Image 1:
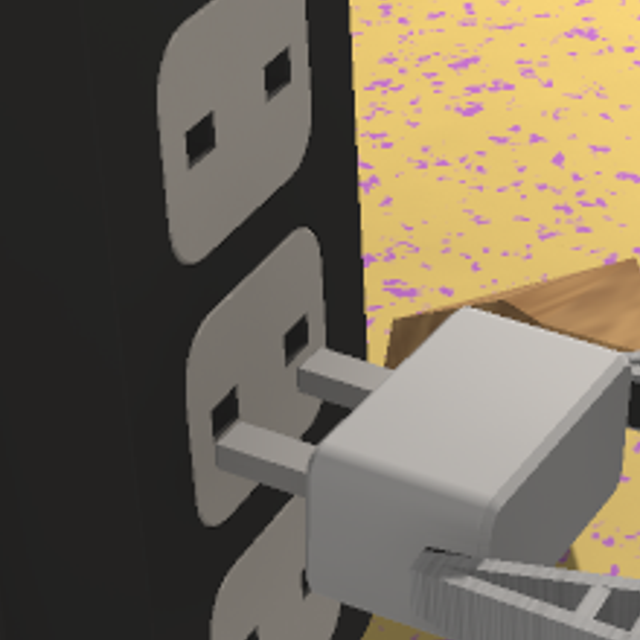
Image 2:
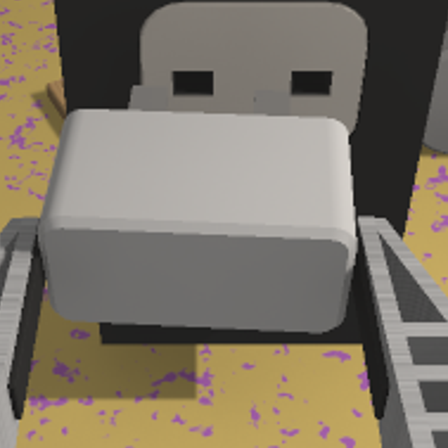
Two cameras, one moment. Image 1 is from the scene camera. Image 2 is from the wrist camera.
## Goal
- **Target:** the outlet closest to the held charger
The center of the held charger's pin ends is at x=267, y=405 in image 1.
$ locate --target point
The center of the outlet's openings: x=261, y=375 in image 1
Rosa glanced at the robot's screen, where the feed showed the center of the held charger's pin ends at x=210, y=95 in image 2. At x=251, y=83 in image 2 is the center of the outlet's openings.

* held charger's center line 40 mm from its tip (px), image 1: x=528, y=489
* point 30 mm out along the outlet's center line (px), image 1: x=457, y=416
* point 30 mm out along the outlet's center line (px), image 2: x=260, y=185
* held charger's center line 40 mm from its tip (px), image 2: x=197, y=258
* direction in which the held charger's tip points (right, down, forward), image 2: [0.06, -0.72, 0.69]
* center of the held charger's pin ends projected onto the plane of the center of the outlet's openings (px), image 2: x=210, y=80
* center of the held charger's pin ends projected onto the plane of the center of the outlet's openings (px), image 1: x=236, y=398
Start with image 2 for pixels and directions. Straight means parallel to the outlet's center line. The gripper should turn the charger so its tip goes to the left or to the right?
So the tip goes to the left.
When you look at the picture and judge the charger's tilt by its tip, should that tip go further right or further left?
The tip should go further left.
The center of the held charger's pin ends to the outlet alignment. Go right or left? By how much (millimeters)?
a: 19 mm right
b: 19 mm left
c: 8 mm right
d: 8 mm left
c
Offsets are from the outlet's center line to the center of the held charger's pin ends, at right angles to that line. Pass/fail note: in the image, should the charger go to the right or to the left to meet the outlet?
To the right
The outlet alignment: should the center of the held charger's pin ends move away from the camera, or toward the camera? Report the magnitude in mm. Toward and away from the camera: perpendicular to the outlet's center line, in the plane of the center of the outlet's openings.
away, 1 mm
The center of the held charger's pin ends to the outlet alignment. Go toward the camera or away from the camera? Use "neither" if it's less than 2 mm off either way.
neither
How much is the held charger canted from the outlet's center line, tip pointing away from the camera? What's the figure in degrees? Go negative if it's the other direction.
-4
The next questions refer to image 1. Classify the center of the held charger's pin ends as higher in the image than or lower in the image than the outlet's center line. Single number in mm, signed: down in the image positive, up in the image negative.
+4
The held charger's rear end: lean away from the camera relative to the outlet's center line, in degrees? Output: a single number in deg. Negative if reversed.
-1
